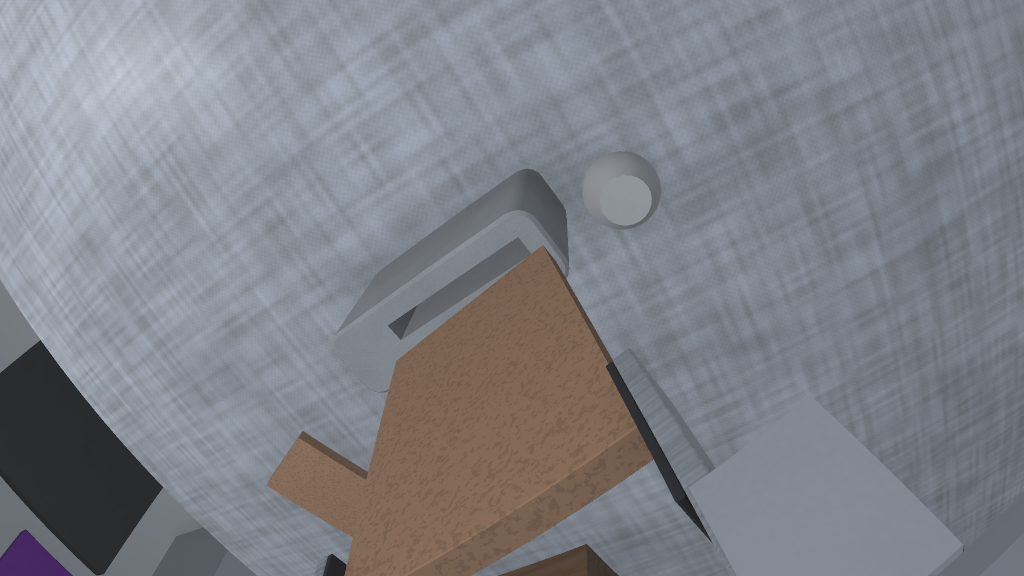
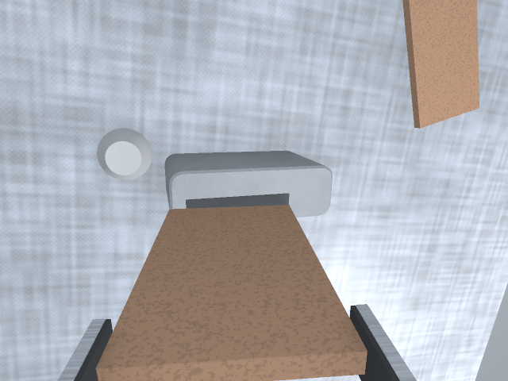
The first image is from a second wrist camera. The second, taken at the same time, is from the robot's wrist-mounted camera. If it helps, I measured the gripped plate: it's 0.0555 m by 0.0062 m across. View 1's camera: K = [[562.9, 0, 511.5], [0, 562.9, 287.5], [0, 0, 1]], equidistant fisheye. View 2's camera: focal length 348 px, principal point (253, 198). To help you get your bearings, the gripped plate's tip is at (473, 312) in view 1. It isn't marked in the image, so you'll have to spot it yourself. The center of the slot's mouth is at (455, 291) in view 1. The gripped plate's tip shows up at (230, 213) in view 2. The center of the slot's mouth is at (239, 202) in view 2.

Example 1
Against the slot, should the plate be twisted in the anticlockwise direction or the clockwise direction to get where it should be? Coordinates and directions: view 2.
clockwise
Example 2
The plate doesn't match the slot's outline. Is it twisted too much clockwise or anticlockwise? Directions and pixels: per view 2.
anticlockwise
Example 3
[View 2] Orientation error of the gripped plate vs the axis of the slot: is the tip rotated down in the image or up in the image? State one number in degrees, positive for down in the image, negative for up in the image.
-1.0
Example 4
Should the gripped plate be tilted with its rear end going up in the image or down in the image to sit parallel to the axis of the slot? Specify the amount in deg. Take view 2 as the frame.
Up, 1.0°
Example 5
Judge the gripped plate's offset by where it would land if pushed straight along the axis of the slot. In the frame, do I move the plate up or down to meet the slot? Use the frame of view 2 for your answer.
down
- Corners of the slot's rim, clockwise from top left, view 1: (387, 325), (518, 236), (531, 254), (400, 340)
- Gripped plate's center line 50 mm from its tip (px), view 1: (477, 395)
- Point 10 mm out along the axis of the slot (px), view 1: (450, 305)
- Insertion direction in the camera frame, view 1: [0.07, -0.43, 0.90]
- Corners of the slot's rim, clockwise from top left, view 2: (185, 199), (289, 193), (288, 205), (186, 212)
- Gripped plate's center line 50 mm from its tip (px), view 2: (232, 265)
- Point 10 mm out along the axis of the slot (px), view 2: (244, 208)
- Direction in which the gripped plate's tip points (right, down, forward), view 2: [-0.08, -0.30, 0.95]
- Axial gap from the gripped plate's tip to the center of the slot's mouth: 21.5 mm
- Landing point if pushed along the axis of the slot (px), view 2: (221, 200)
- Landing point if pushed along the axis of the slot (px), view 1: (482, 281)
